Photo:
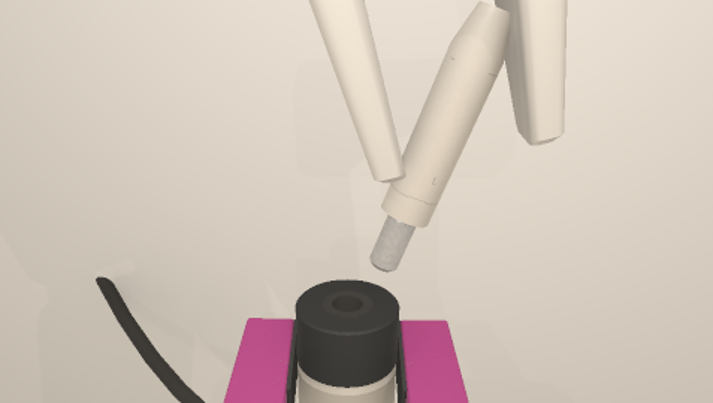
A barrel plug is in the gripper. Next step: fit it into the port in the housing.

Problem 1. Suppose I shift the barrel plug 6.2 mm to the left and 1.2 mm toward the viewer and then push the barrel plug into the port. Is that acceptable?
Not yet. Tilt the barrel plug's back end 20 deg to the left and 3 deg toward the viewer, pivoting on its tip. Then make that move, and guide it straight in.
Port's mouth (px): (347, 303)
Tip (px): (381, 266)
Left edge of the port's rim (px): (332, 303)
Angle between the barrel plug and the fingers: 36 deg
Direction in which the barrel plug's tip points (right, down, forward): [-0.35, 0.85, 0.39]
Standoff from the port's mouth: 7.6 mm
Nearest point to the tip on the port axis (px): (347, 268)
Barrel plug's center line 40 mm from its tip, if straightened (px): (390, 40)
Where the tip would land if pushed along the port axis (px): (380, 301)
